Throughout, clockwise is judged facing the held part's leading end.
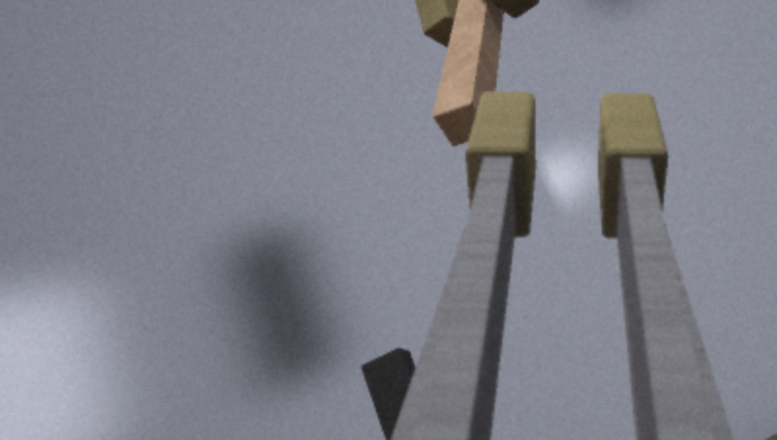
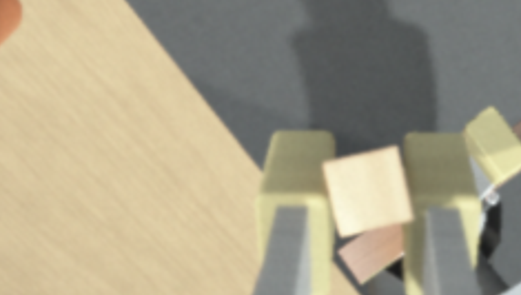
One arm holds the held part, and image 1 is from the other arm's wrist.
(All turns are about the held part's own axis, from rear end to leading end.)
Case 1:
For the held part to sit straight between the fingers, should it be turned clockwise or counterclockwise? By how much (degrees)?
counterclockwise, 14°

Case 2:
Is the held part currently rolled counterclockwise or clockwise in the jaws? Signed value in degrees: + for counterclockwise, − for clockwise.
-14

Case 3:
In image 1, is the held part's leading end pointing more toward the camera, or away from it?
toward
